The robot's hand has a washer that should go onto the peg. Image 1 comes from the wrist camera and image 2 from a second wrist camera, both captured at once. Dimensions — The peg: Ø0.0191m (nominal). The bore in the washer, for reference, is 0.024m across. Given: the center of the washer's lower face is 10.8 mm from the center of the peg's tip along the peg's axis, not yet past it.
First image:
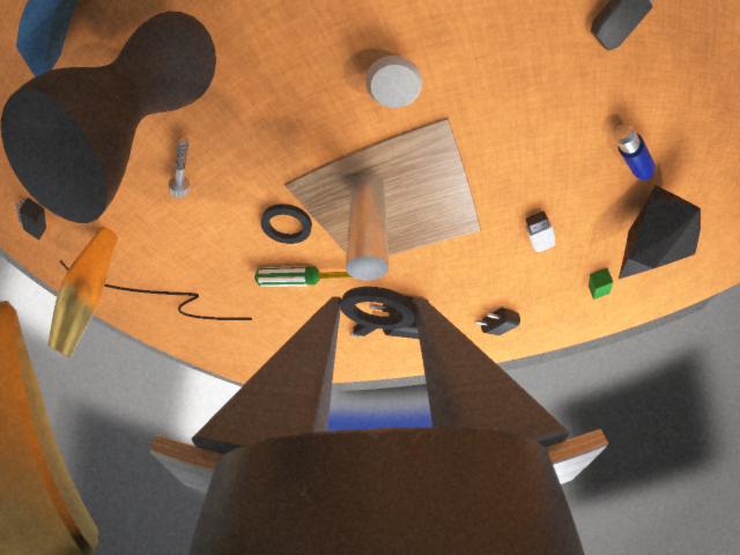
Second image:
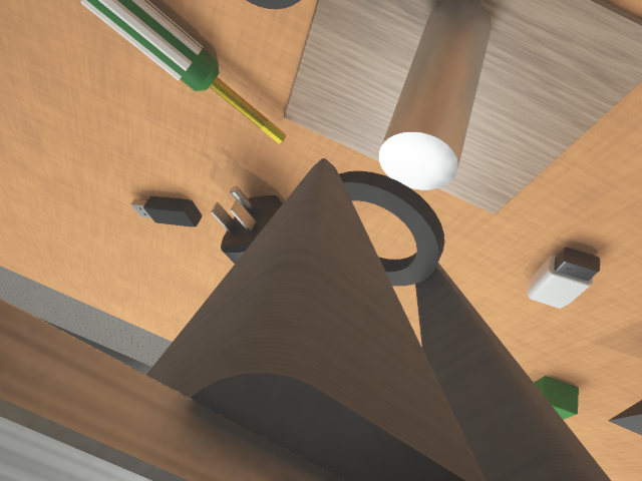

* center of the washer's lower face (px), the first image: [378, 305]
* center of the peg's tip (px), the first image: [367, 268]
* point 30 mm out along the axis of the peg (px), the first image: [366, 331]
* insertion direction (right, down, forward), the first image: [0.00, -0.83, 0.55]
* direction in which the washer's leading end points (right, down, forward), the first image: [0.18, -0.83, 0.52]
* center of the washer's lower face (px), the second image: [377, 225]
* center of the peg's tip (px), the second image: [417, 162]
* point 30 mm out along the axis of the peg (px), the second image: [387, 263]
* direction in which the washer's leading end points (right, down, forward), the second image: [0.45, -0.68, 0.58]
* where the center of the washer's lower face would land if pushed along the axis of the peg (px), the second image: [388, 194]
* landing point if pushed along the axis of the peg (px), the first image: [378, 285]
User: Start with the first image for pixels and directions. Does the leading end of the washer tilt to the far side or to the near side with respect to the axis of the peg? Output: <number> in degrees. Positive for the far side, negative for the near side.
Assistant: -1
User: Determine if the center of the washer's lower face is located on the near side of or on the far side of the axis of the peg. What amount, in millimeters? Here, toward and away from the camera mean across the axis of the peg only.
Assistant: far side, 14.4 mm
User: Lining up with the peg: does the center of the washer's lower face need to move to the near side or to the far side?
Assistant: near side
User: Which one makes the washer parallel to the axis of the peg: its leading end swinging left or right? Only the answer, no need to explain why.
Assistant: left
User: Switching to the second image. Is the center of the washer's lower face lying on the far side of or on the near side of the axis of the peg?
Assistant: far side
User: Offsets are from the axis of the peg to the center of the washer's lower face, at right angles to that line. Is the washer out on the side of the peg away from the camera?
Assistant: Yes
